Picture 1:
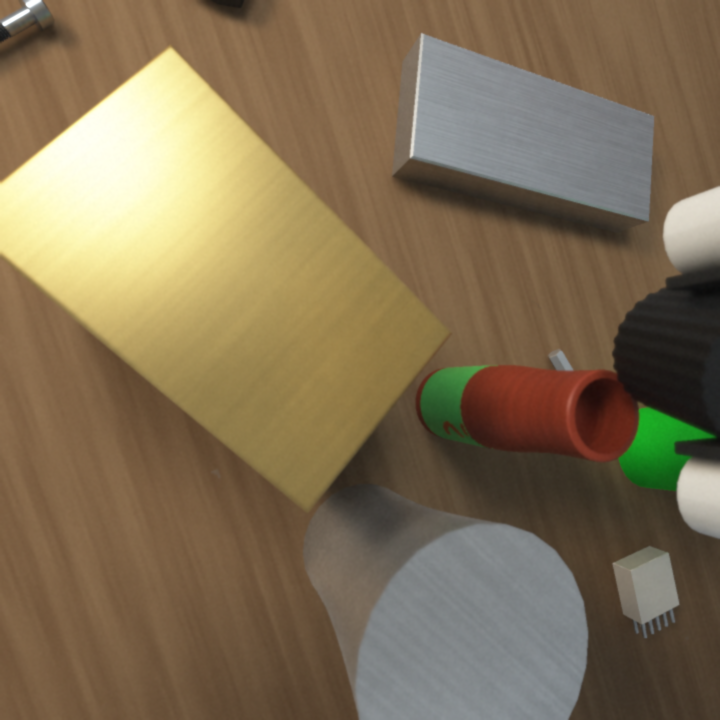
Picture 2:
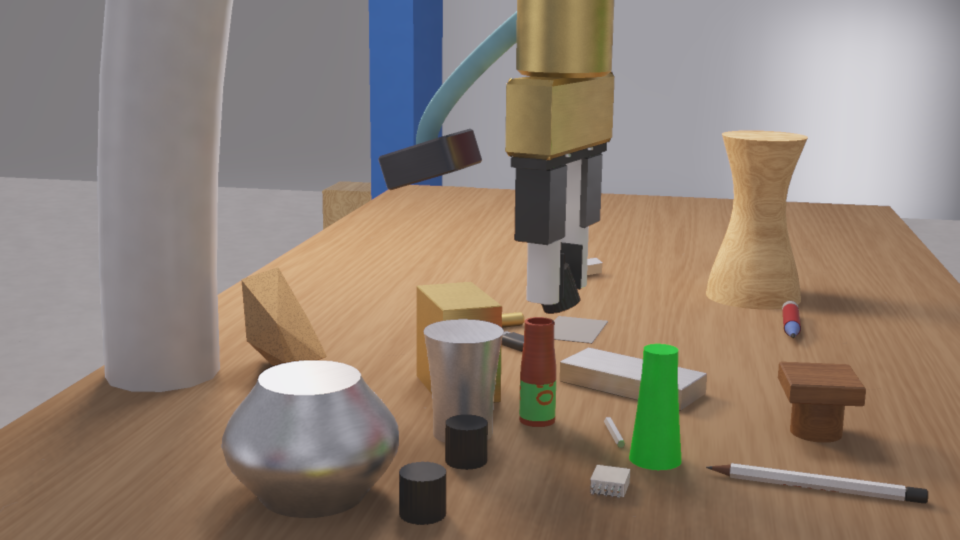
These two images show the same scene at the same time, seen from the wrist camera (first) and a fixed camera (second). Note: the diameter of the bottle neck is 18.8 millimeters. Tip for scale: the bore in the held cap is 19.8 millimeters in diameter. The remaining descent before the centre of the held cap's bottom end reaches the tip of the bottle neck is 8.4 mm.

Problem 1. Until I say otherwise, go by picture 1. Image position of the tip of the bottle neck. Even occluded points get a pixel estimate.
[605, 415]
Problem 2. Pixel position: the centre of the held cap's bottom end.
[674, 348]
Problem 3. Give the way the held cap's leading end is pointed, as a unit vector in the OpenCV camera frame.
[-0.04, -0.17, 0.98]
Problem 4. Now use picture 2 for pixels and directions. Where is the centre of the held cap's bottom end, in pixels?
[562, 305]
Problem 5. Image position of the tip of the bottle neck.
[539, 321]
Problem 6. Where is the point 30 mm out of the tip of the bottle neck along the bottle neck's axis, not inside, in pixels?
[540, 274]
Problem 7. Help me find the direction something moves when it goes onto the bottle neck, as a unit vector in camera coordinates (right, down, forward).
[-0.01, 0.97, 0.24]
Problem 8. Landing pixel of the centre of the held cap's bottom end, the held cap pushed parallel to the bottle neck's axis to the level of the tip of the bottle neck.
[561, 318]
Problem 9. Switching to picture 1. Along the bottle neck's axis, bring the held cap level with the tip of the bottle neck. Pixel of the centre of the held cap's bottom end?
[637, 351]
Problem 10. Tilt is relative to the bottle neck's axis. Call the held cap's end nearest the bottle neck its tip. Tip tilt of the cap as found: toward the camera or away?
As found, the tip is tilted 16° away from the camera.
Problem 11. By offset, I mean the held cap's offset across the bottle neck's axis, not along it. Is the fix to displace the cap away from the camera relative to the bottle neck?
No
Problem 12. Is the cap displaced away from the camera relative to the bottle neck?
Yes
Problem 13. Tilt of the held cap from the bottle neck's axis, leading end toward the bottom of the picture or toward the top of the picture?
Up
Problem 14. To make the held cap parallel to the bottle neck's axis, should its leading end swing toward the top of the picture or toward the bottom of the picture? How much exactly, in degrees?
Down, 13°
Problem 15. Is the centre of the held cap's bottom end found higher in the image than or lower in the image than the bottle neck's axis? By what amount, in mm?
Higher, 13.3 mm
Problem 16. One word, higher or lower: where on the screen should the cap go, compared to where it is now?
lower
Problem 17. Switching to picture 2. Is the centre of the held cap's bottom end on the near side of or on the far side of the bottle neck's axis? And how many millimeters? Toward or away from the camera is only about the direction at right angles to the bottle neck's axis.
Far side, 8.1 mm
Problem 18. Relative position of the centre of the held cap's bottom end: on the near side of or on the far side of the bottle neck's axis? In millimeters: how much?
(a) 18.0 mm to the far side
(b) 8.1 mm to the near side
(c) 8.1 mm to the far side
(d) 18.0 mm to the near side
c
